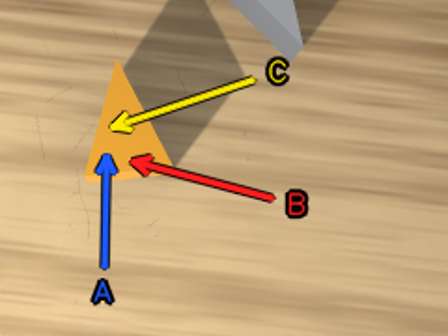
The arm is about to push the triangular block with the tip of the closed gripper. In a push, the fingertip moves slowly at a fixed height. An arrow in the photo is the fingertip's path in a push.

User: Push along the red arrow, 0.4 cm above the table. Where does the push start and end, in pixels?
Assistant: From (271, 198) to (133, 161)

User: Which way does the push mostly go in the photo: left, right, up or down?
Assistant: left

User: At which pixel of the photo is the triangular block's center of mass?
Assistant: (125, 138)

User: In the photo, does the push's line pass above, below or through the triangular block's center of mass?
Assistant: Below it

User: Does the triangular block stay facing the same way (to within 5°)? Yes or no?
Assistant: No
